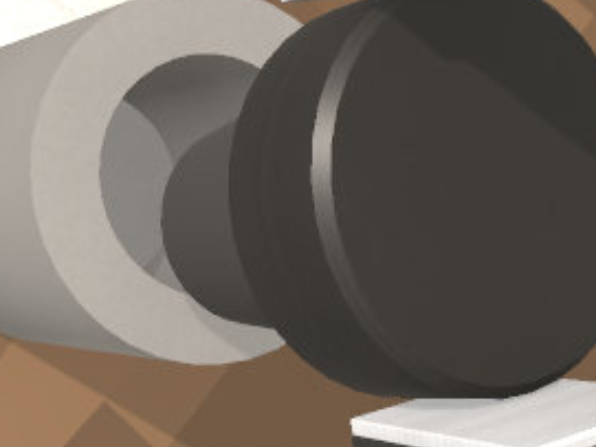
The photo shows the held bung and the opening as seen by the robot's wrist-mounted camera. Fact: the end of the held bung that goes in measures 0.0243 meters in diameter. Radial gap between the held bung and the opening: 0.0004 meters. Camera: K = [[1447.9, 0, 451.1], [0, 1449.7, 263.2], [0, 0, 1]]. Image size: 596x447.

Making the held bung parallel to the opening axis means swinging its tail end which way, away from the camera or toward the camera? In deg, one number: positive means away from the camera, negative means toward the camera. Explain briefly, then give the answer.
Leading end at (251, 224)
30 mm back along its center line: (437, 193)
If it were straight, that would be at (421, 218)
The difference has a component of 19.0 px away from the camera
At about 9.94 px/mm, that's 19.0 / 9.94 = 1.9 mm
Its tail end leans asin(1.9 / 30) = 4° that way, so its leading end points toward the camera
Answer: -4
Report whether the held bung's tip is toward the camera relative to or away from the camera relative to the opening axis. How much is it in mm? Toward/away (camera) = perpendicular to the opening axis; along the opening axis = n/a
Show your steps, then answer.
Leading end at (251, 224), opening at (215, 175)
Gap along the axis ≈ 6.8 mm
Pushed straight in, it lands at (220, 225)
Its miss has a component of 1.1 px away from the camera
Scale that way ≈ 8.81 px/mm
Offset = 1.1 / 8.81 = 0.1 mm
Answer: away, 0.1 mm
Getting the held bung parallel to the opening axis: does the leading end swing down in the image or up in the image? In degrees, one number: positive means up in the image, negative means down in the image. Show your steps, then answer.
Leading end at (251, 224)
30 mm back along its center line: (437, 193)
If it were straight, that would be at (421, 218)
The difference has a component of 23.1 px up in the image
At about 12.1 px/mm, that's 23.1 / 12.1 = 1.9 mm
Its tail end leans asin(1.9 / 30) = 4° that way, so its leading end points down in the image
Answer: 4
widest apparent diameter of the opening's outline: 244 px
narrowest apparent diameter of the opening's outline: 219 px
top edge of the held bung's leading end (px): (240, 125)
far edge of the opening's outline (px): (320, 169)
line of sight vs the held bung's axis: 31°
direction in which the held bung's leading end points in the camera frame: [-0.62, 0.06, 0.78]
